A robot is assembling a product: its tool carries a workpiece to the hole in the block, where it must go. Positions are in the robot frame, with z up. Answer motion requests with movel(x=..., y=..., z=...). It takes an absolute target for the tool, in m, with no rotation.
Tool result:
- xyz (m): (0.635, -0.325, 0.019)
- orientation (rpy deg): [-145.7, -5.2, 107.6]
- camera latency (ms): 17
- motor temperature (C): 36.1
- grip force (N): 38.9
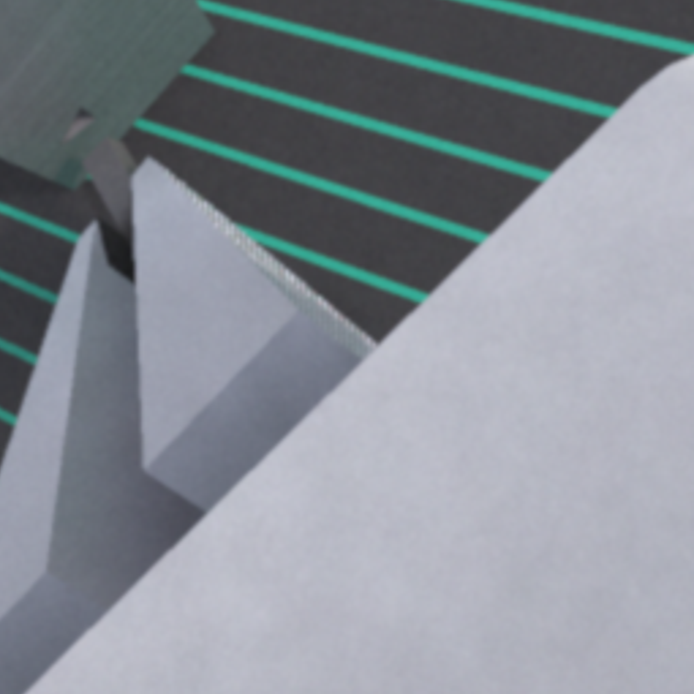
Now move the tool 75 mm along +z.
movel(x=0.635, y=-0.325, z=0.094)
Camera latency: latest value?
17 ms
